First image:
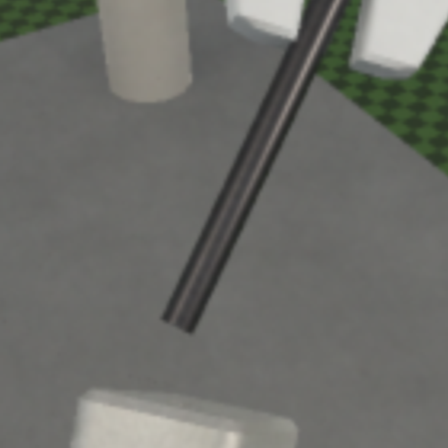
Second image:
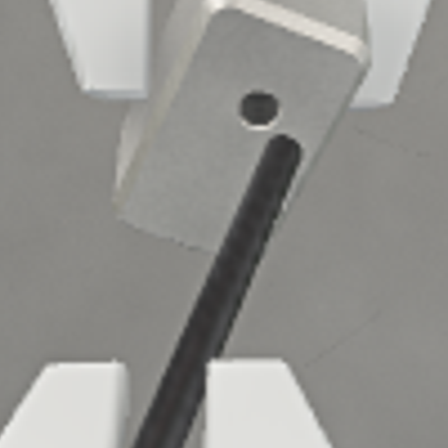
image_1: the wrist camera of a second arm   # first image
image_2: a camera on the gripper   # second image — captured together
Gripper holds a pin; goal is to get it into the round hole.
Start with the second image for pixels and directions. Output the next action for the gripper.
Swing the pin's rear end 14° right, pivoting on its leading end. Shift the pin 2.7 mm left and 0.6 mm to the far side. Then push it straight in.
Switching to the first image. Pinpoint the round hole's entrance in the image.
[184, 403]
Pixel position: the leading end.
[176, 327]
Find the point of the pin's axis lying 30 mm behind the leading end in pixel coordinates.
[288, 88]
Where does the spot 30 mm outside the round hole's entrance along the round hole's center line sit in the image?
[234, 147]
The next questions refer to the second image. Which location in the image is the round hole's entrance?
[259, 110]
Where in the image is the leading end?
[283, 151]
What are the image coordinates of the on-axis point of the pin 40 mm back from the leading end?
[173, 409]
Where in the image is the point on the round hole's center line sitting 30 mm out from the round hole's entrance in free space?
[257, 286]
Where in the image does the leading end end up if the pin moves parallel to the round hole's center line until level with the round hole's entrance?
[283, 105]
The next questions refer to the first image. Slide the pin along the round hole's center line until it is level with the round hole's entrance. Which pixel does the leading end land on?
[162, 399]
